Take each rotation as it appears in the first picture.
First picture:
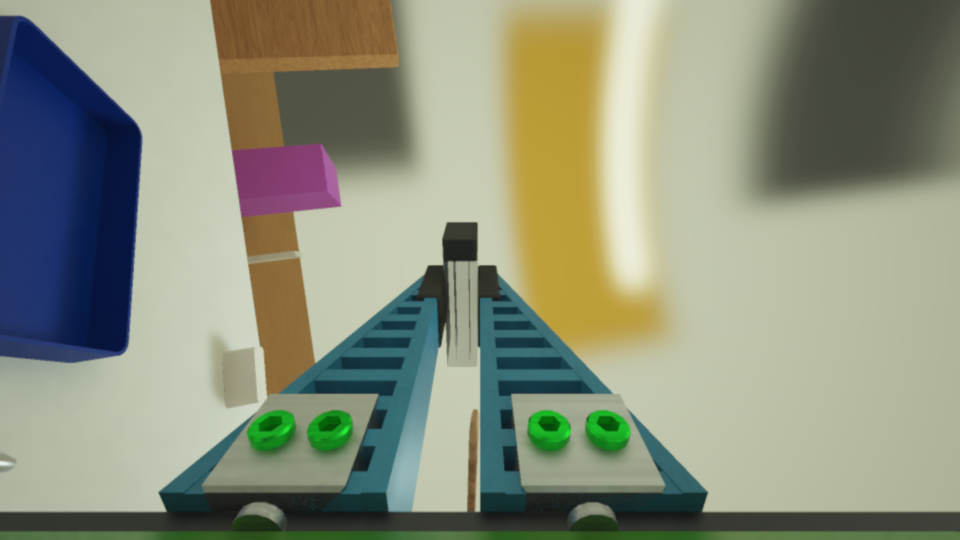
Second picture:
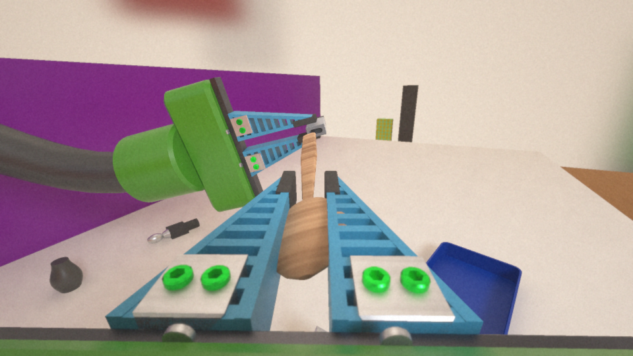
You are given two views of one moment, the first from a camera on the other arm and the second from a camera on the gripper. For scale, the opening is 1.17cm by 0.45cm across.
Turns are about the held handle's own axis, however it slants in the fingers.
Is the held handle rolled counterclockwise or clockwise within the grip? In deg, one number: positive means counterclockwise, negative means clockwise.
-18
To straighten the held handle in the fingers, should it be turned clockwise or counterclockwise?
counterclockwise
